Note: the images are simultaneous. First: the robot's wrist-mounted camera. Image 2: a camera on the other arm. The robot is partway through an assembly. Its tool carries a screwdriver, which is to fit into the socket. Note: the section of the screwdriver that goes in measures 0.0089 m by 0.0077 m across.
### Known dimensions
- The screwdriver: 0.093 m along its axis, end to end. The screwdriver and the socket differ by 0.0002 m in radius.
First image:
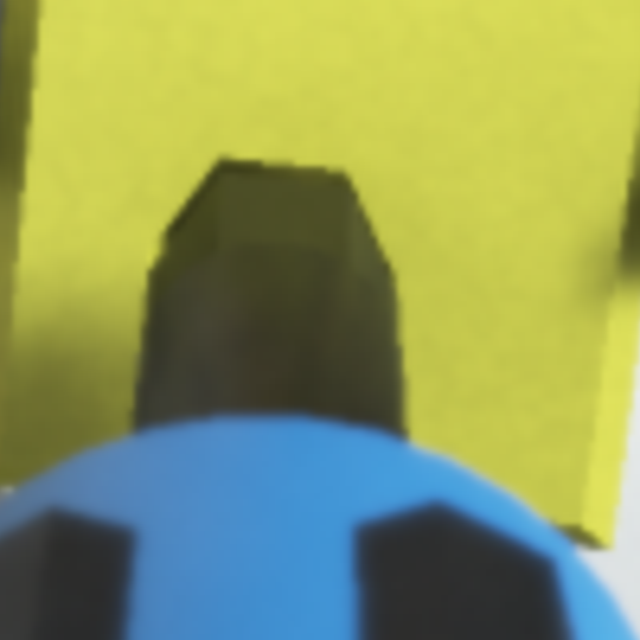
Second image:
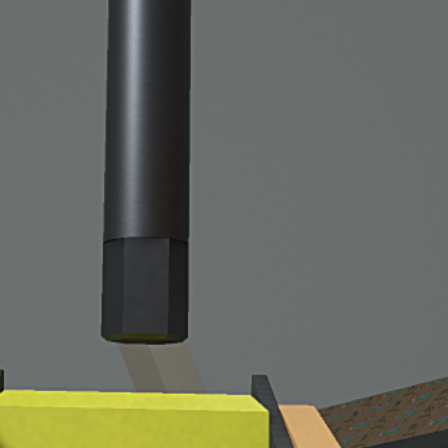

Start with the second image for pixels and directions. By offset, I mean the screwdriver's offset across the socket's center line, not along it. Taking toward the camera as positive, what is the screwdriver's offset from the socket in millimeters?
1 mm
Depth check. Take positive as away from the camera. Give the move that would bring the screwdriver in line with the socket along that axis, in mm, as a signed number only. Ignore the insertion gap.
+1
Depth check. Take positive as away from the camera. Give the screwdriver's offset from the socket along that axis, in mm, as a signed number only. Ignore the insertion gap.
-1
